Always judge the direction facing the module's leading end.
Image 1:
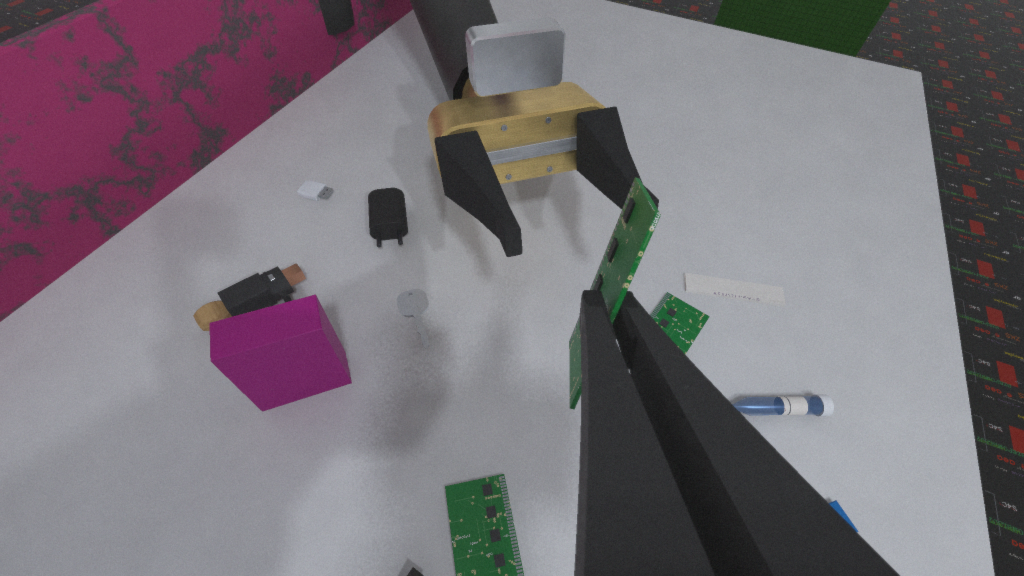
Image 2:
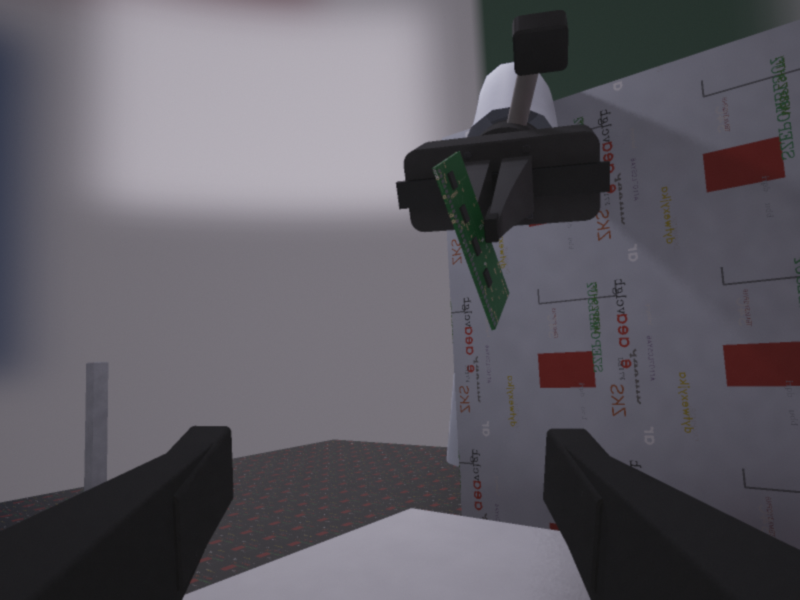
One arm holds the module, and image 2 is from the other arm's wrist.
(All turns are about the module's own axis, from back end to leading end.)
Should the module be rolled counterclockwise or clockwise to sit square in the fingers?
clockwise
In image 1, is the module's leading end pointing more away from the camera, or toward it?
away
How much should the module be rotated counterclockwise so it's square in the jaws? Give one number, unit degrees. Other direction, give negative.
-14.5
